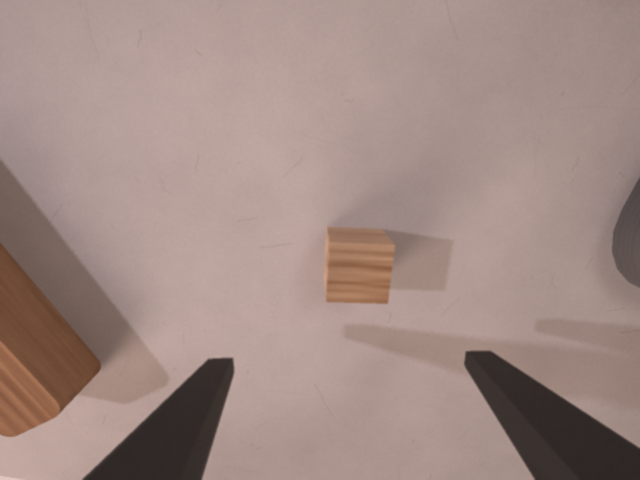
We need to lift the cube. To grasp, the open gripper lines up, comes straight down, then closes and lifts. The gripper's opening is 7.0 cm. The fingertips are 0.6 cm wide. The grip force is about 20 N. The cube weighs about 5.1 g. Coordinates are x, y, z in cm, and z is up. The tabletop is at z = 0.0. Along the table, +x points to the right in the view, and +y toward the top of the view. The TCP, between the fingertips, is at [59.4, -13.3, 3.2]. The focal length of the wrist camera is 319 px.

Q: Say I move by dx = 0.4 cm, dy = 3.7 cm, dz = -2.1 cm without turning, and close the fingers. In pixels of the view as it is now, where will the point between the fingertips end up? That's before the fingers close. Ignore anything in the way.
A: [357, 224]

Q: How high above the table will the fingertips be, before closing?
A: 1.1 cm

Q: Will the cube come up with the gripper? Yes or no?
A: No
